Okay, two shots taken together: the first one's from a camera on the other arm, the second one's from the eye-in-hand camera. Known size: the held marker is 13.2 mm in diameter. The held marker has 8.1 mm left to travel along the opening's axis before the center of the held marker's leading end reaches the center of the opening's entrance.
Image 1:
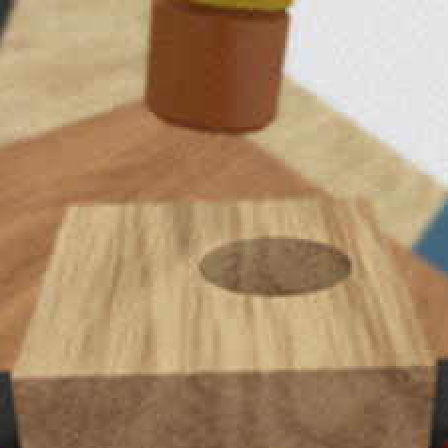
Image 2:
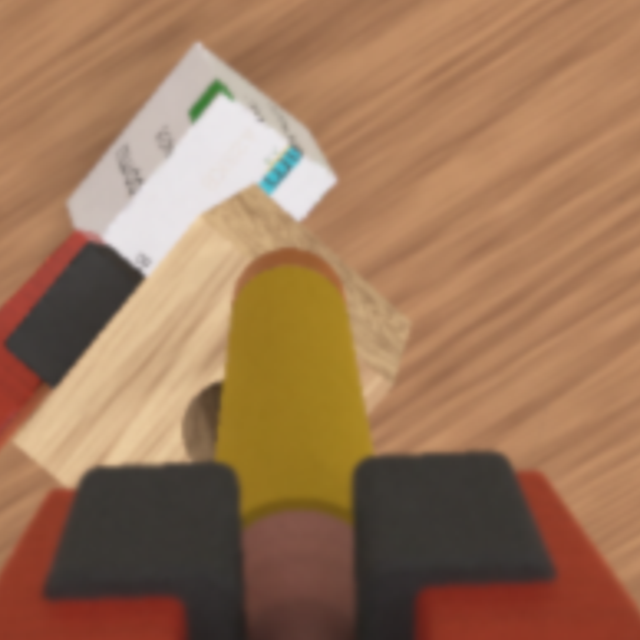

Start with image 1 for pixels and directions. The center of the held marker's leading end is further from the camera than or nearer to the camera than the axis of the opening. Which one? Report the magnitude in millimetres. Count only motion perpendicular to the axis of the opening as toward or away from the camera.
18 mm further
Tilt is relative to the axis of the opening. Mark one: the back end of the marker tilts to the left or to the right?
right
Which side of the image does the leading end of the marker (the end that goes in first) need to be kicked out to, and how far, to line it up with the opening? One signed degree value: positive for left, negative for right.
-8°
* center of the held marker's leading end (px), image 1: (209, 119)
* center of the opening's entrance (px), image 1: (275, 264)
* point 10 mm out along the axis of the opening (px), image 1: (275, 151)
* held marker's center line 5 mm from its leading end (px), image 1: (215, 66)
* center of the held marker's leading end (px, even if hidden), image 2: (288, 303)
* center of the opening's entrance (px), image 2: (235, 433)
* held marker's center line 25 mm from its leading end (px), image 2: (290, 357)
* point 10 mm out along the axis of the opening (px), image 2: (223, 451)
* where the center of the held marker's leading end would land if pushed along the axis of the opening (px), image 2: (296, 293)
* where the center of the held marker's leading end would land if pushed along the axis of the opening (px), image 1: (212, 199)
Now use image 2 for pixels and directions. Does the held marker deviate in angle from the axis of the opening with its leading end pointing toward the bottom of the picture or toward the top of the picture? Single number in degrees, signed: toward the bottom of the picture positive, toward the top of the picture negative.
-4
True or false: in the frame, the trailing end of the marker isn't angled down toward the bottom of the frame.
False
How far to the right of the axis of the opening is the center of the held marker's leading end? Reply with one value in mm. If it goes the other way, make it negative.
8
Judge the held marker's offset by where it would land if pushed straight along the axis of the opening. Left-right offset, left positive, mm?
-8 mm
